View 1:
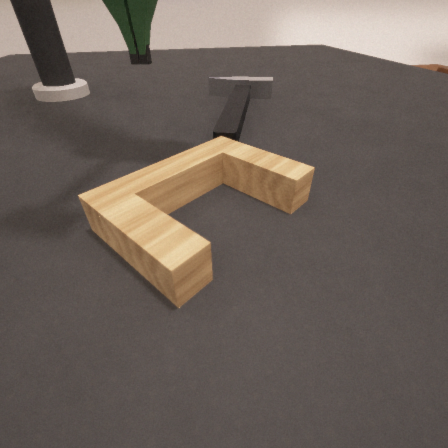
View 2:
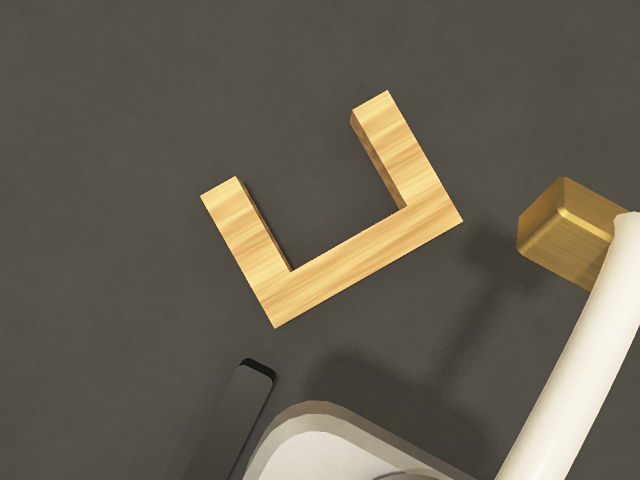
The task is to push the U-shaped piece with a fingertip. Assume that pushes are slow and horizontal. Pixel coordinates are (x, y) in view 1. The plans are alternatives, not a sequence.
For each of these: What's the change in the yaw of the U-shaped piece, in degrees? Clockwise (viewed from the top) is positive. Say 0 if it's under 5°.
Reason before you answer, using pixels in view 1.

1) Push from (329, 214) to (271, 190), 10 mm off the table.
Center of mass: (195, 192)
Looking along the push, its line passes 46 mm right of the center of mass.
Pushing on the right turns it counterclockwise.
Answer: -14

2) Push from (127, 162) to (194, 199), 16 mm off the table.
Center of mass: (195, 192)
Looking along the push, its line passes 8 mm right of the center of mass.
Pushing on the right turns it counterclockwise.
Answer: -14

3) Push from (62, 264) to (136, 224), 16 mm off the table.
Center of mass: (195, 192)
Looking along the push, its line passes 1 mm right of the center of mass.
That leaves almost no lever to turn it.
Answer: 0
